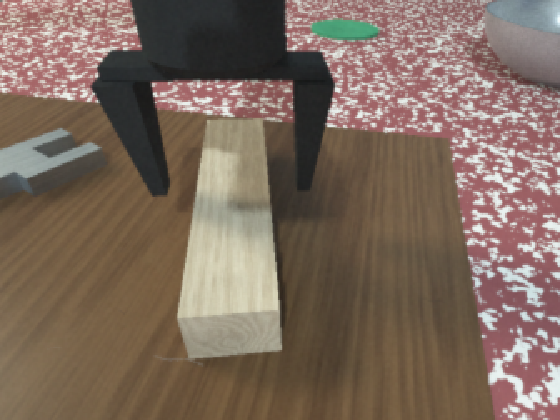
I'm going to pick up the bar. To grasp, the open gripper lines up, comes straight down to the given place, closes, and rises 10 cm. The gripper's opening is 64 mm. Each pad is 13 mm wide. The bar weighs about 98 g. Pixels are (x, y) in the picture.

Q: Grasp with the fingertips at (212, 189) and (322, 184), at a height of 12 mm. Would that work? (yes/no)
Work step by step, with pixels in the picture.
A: Way in: a finger hits the bar at (199, 174).
Answer: no
